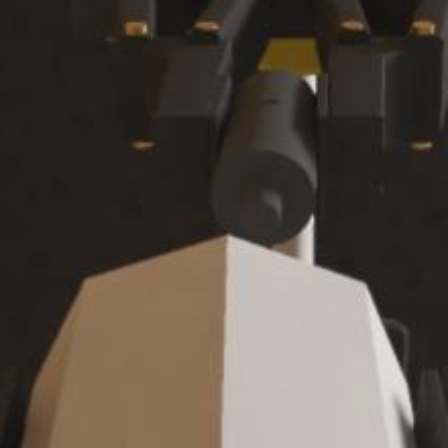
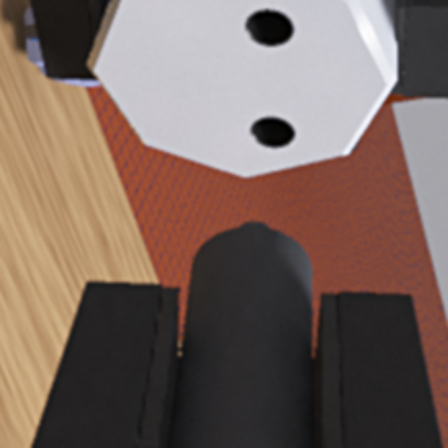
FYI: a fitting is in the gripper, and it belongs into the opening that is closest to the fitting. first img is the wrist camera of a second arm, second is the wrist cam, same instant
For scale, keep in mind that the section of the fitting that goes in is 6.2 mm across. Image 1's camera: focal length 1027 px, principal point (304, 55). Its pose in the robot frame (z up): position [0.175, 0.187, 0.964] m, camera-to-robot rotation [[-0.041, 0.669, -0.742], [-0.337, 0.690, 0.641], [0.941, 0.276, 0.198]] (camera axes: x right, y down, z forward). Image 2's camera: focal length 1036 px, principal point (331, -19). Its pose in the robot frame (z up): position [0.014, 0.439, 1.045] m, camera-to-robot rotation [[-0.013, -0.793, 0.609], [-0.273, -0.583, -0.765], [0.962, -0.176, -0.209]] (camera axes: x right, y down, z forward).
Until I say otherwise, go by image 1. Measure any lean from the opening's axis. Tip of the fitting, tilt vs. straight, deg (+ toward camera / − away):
10.2°
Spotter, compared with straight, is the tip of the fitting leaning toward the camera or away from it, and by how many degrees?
Toward the camera, 10.2°
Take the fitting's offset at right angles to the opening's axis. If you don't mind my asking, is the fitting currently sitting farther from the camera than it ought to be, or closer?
farther
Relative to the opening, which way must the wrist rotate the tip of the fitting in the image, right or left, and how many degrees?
Right, 4.0 degrees
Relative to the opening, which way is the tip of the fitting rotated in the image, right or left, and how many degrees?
Left, 4.0 degrees
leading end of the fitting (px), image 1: (260, 219)
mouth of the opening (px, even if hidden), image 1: (263, 308)
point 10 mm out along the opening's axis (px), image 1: (263, 259)
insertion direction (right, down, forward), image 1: [0.05, 0.46, -0.88]
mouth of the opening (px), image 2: (272, 132)
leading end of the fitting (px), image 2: (253, 236)
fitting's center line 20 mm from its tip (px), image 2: (247, 344)
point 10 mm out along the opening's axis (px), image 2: (266, 178)
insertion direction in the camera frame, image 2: [0.06, -0.61, 0.79]
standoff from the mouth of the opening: 24.7 mm
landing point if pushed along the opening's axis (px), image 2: (271, 114)
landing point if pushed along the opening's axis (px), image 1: (262, 333)
